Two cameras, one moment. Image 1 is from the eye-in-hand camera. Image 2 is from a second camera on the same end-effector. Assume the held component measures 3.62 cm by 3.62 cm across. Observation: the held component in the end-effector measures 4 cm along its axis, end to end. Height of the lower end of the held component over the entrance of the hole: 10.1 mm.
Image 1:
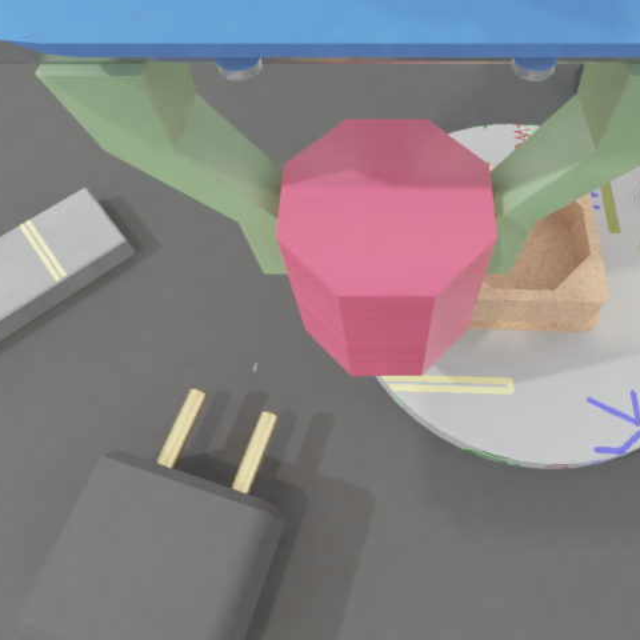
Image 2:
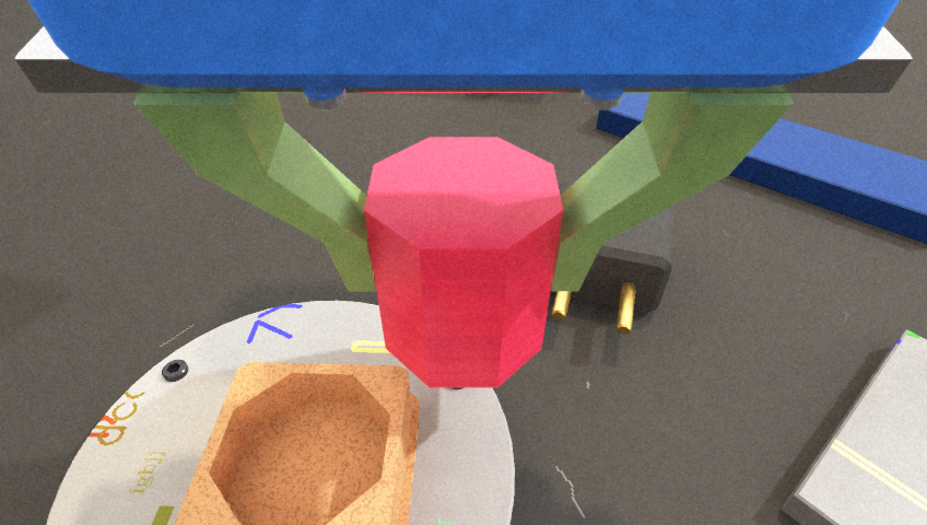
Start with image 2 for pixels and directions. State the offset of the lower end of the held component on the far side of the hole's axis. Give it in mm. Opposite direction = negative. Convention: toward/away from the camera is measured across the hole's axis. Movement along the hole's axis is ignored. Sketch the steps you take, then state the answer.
Image 2: leading end at (463, 323), hole at (303, 442)
Image 1: leading end at (386, 299), hole at (518, 228)
Let g be the gap along the axis, d the offset away from image 2's camera, and s the offset to the right in image 2
s ≈ 40.3 mm
In image 2 it looks 9.0 mm out along the axis: 0.53 g + 0.81 d - 0.24 s = 9.0
In image 1 it looks -25.4 mm out along the axis: 0.56 g - 0.66 d - 0.5 s = -25.4
Solving: g = 10.0 mm, d = 16.5 mm
So: 16.5
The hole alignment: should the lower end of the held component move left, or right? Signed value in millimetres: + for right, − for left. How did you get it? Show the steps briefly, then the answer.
Leading end at (463, 323), hole at (303, 442)
Gap along the axis ≈ 10.1 mm
Pushed straight in, it lands at (463, 349)
Its miss has a component of 172.1 px right
Scale that way ≈ 4.27 px/mm
Offset = 172.1 / 4.27 = 40.3 mm
So: -40.3
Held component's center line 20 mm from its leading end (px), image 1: (386, 257)
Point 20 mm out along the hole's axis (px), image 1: (534, 183)
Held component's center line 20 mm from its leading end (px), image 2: (463, 263)
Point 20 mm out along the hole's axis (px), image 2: (283, 391)
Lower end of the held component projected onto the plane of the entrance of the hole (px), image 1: (386, 316)
